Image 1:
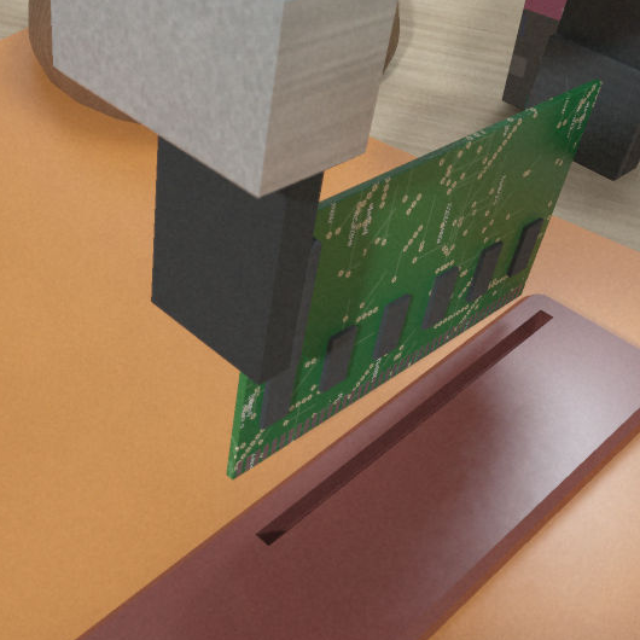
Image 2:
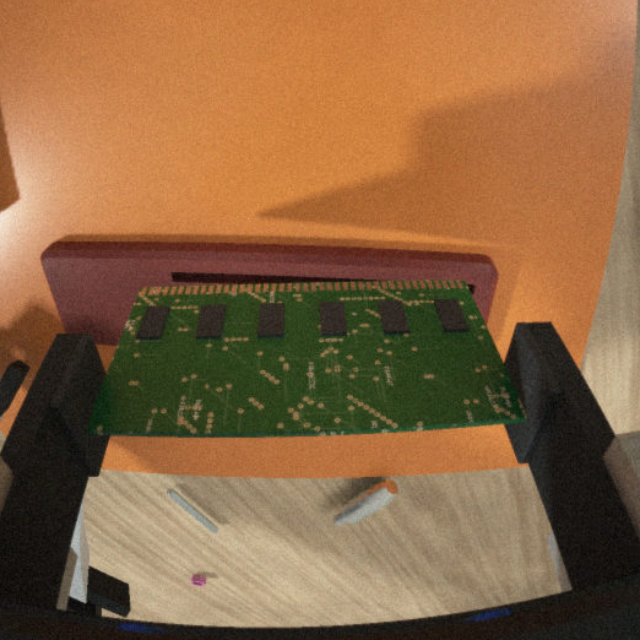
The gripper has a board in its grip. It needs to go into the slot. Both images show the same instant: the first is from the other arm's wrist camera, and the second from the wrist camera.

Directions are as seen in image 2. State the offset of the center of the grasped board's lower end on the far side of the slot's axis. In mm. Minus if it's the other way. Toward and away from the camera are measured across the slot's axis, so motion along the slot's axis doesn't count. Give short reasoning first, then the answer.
Image 2: leading end at (302, 284), slot at (320, 282)
Image 1: leading end at (392, 373), slot at (420, 414)
Let g be the gap along the axis, d the offset away from image 2's camera, and s the offset to the right in image 2
s ≈ -4.6 mm
In image 2 it looks 1.2 mm out along the axis: 0.55 g + 0.83 d + 0.03 s = 1.2
In image 1 it looks 6.3 mm out along the axis: 0.68 g - 0.45 d + 0.58 s = 6.3
Solving: g = 9.9 mm, d = -5.0 mm
Final answer: -5.0
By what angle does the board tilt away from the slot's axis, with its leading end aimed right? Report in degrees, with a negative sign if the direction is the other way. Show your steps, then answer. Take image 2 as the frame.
Leading end at (302, 284)
30 mm back along its center line: (305, 366)
If it were straight, that would be at (288, 365)
The difference has a component of 16.6 px right
At about 4.82 px/mm, that's 16.6 / 4.82 = 3.4 mm
Its rear end leans asin(3.4 / 30) = 7° that way, so its leading end points left
Final answer: -7
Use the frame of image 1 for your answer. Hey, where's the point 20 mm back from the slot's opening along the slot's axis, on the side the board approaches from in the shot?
(437, 340)
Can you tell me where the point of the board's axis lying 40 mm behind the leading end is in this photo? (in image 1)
(445, 188)
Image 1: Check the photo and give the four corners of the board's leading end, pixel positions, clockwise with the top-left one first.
(234, 469), (509, 295), (515, 299), (241, 475)
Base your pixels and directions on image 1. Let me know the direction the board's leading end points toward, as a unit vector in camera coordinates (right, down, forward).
[-0.10, 0.72, 0.68]
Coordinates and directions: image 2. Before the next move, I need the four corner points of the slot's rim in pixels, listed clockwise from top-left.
(172, 272), (474, 284), (472, 294), (173, 281)
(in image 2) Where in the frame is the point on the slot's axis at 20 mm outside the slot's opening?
(314, 327)
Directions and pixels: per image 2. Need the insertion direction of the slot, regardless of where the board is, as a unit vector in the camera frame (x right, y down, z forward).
[0.05, -0.60, 0.80]
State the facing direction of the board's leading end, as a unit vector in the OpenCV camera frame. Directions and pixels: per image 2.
[-0.06, -0.60, 0.79]
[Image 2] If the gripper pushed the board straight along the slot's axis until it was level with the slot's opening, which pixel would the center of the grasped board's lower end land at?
(306, 264)
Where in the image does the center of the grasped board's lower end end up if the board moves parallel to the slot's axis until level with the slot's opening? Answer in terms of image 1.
(386, 408)
